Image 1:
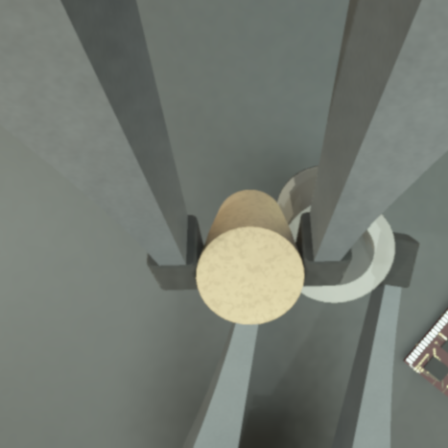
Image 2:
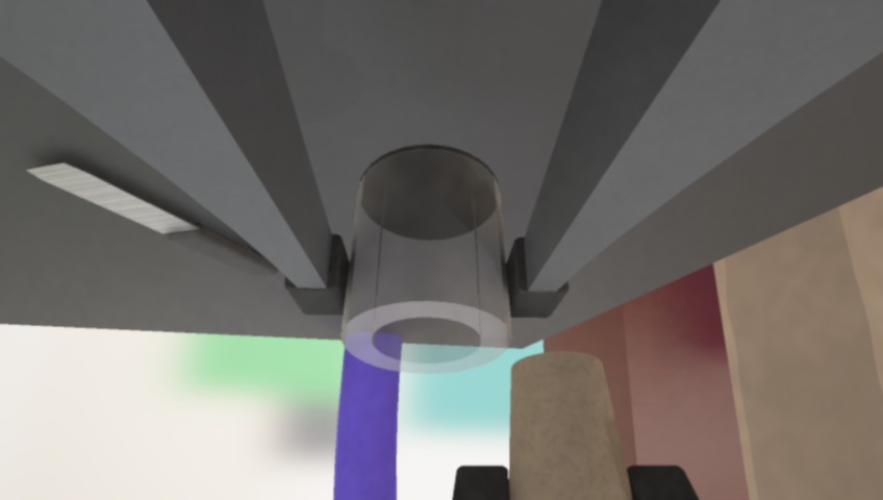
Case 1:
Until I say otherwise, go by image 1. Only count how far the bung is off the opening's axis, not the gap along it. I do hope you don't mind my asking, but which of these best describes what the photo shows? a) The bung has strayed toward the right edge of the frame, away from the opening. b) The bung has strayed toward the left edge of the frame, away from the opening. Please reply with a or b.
b
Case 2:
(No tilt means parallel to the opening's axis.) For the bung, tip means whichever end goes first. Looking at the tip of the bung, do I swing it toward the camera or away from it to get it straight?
Toward
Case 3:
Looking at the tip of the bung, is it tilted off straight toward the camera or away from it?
Away
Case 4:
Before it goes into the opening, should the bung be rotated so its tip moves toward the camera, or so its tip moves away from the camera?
It should be rotated so its tip moves toward the camera.
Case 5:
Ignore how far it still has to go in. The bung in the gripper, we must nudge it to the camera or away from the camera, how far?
Away from the camera, 16.7 mm.
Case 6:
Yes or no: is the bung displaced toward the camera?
Yes
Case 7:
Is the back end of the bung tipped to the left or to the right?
right
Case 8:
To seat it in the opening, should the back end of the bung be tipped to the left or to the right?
left
